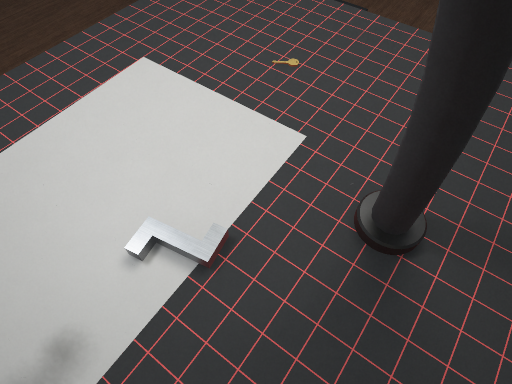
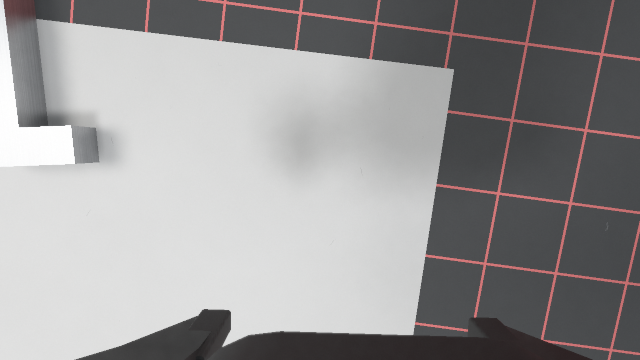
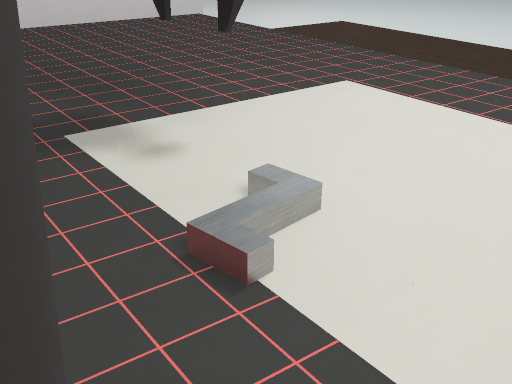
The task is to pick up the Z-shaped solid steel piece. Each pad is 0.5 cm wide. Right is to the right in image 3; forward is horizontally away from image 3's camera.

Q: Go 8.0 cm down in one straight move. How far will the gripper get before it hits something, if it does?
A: All the way
